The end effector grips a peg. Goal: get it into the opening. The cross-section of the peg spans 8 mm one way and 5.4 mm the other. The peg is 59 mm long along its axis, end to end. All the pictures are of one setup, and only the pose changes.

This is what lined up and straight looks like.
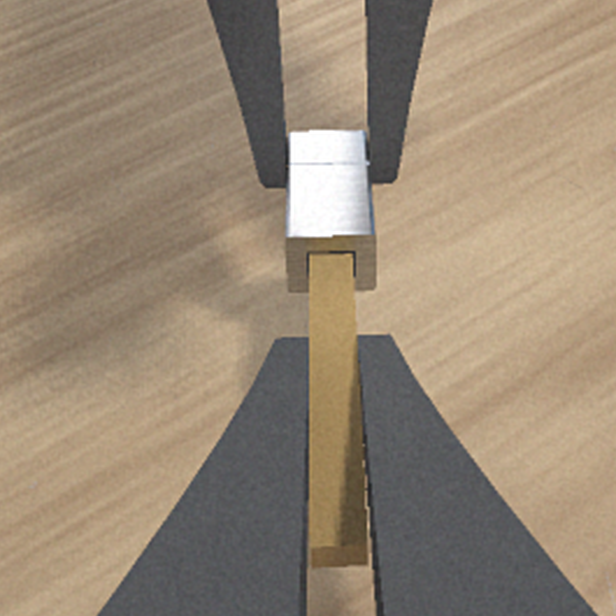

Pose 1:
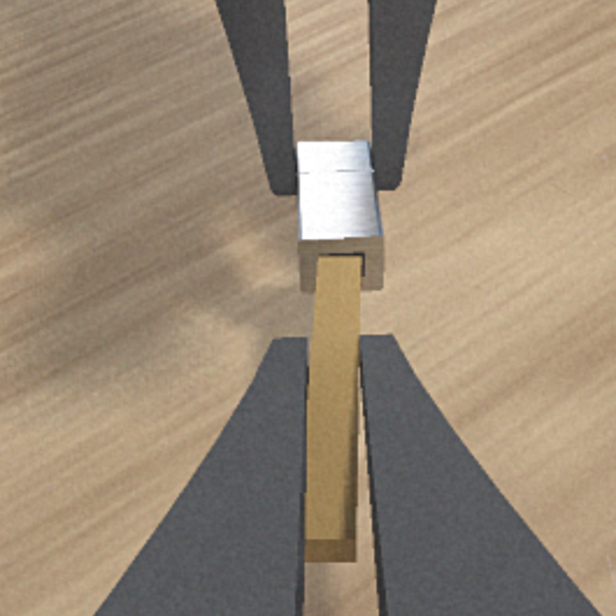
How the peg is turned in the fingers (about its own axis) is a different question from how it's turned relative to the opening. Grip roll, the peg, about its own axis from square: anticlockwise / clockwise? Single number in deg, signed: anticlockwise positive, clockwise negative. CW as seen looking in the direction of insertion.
0

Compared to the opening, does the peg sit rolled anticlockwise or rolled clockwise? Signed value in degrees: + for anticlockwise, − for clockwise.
0

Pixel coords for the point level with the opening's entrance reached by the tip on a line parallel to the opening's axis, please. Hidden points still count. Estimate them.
x=337, y=243

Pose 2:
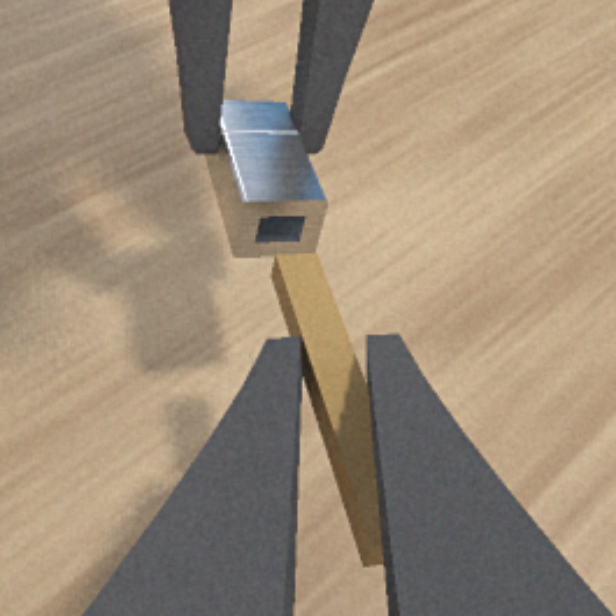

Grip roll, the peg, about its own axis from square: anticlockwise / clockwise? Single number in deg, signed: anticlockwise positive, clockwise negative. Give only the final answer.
-14

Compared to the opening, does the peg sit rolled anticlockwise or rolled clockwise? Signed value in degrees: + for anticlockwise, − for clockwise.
0

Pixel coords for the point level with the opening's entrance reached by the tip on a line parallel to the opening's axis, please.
x=281, y=230

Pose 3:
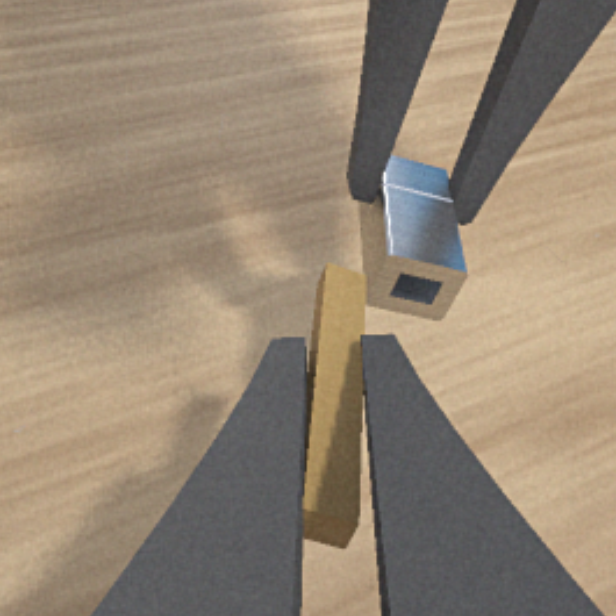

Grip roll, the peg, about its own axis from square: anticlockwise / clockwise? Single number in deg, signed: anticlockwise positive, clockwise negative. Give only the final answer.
-21

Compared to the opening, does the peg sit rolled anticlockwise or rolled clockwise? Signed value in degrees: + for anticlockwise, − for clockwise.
-2

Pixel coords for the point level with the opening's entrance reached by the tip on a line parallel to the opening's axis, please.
x=341, y=267

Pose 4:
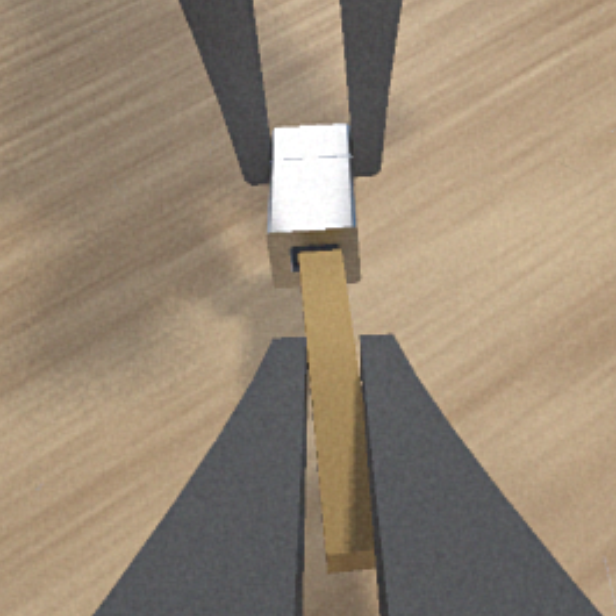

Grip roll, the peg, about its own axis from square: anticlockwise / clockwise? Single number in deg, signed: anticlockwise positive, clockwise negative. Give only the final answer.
0

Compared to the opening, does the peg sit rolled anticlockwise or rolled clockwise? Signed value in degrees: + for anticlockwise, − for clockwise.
-3

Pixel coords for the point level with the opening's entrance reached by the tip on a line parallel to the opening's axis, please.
x=320, y=255

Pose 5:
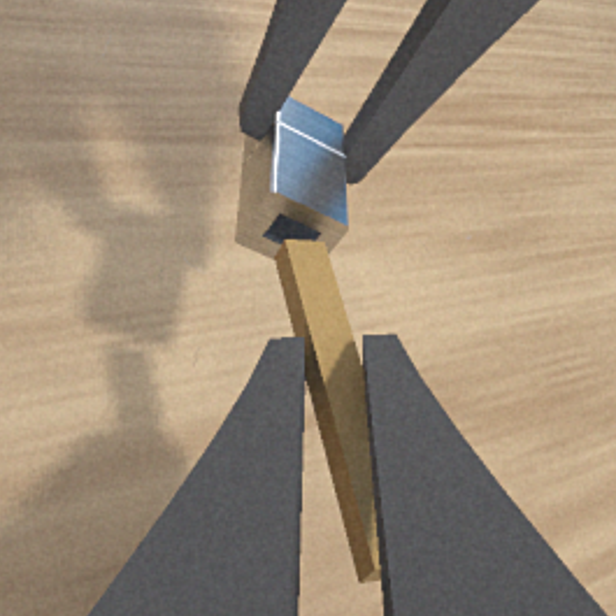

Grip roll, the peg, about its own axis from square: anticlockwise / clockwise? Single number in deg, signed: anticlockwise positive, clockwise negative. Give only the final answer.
-25

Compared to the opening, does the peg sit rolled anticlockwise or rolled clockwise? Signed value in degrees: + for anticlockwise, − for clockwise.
10

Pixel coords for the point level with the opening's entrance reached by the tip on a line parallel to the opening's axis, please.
x=299, y=234

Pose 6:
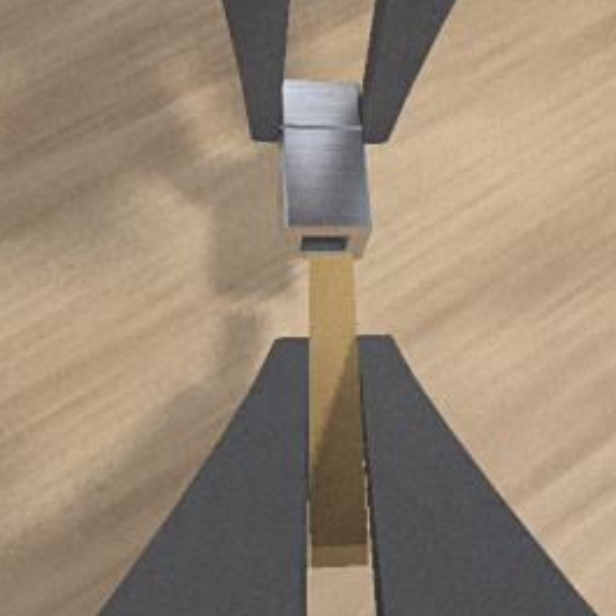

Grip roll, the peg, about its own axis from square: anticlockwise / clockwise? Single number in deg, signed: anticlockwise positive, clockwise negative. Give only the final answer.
0

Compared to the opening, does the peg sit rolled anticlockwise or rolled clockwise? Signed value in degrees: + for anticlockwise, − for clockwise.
8

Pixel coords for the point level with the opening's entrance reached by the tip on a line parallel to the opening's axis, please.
x=329, y=232
